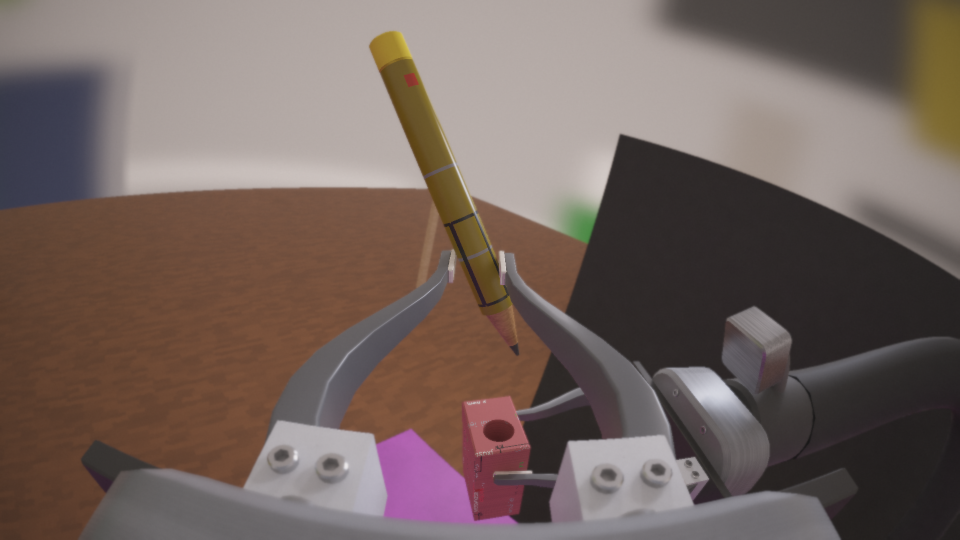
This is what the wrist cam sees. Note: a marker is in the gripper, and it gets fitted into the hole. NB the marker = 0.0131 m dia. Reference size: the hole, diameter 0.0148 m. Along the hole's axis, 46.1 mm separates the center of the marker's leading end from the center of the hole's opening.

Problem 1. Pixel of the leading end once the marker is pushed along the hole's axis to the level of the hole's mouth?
[510, 433]
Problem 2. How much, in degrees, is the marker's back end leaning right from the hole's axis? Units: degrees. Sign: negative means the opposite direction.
-24.5
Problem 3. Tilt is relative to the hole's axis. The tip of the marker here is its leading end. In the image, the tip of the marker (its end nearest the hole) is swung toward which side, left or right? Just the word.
right
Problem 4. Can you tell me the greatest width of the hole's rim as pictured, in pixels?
32 px
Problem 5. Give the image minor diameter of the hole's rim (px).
22 px
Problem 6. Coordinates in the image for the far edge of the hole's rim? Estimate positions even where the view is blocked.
[499, 419]
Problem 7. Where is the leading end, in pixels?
[517, 355]
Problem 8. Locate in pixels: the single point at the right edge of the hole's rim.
[514, 431]
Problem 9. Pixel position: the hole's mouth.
[498, 430]
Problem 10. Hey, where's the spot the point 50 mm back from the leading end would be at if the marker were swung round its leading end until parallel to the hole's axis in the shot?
[527, 233]
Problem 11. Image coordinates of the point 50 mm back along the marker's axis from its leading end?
[468, 238]
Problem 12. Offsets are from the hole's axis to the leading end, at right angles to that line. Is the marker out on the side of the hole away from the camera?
No
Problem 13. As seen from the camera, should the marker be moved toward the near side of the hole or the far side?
far
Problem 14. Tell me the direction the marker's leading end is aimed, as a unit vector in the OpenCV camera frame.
[0.38, 0.90, 0.21]
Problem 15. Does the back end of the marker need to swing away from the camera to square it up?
No
